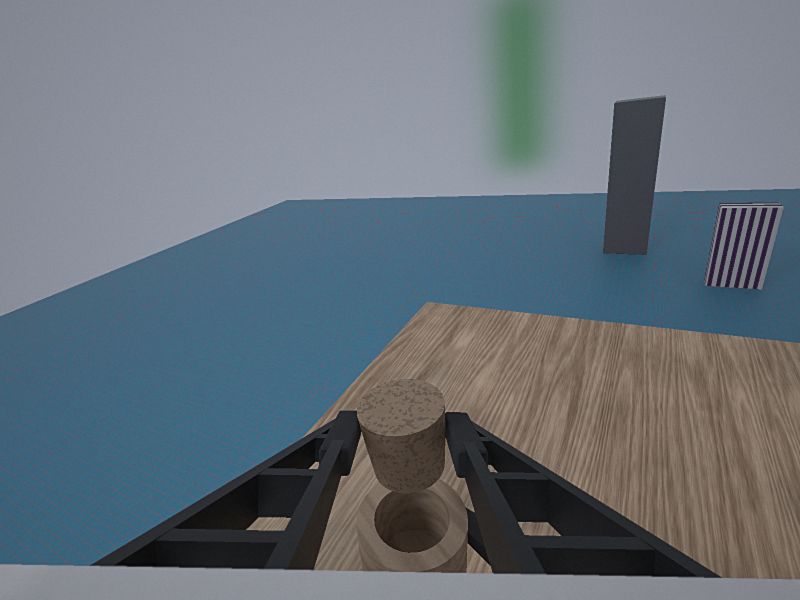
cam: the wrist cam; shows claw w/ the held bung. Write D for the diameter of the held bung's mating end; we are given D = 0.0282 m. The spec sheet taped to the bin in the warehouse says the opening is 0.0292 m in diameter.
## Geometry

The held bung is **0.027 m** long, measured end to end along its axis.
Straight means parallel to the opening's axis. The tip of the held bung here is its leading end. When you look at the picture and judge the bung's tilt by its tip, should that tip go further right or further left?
The tip should go further left.
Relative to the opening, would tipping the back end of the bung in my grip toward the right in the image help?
Yes
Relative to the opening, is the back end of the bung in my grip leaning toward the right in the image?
No
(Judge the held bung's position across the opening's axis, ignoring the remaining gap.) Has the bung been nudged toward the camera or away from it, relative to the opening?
Away from it
